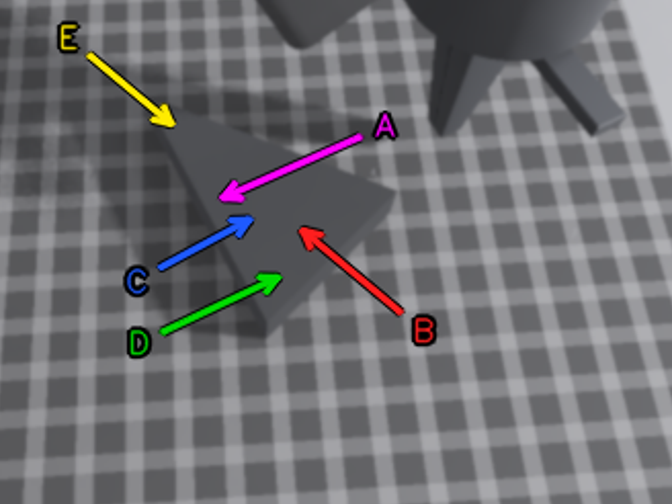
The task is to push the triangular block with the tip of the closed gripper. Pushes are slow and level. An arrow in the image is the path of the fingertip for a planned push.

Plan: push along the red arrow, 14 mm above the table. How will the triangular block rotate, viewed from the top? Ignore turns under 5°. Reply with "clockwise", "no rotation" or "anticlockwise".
no rotation
